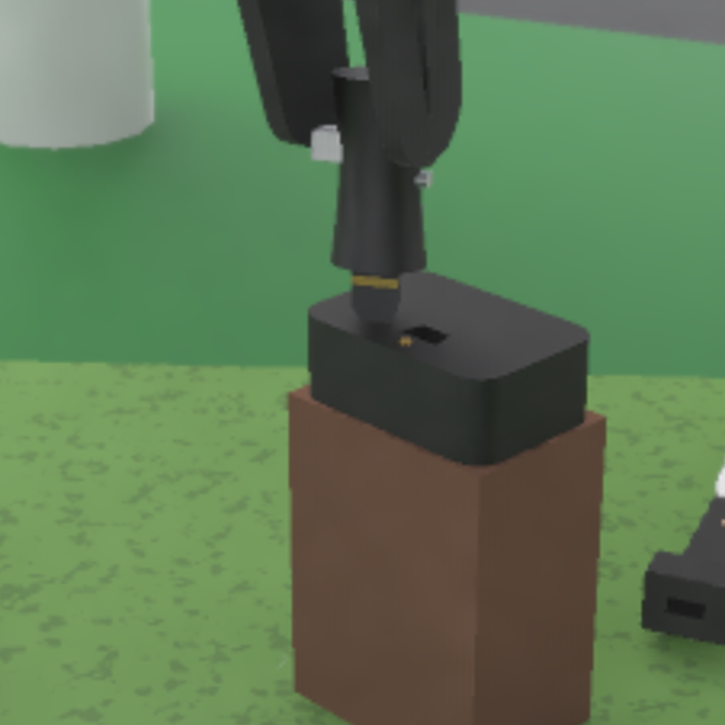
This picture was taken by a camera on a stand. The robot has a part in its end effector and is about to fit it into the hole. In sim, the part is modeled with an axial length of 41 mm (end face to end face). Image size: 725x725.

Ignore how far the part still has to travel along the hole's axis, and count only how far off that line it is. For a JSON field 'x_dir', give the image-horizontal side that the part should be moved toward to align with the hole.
right
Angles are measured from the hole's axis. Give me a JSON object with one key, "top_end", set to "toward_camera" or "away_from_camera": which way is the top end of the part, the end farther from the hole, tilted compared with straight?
{"top_end": "away_from_camera"}
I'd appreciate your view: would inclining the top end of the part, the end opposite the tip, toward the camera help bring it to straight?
Yes
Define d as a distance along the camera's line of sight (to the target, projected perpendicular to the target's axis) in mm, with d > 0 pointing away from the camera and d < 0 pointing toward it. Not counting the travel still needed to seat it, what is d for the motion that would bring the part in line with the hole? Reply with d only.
-5.2
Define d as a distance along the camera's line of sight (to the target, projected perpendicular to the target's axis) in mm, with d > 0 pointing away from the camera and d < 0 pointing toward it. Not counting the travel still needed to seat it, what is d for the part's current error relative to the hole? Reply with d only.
5.2
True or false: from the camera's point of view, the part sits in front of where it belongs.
False
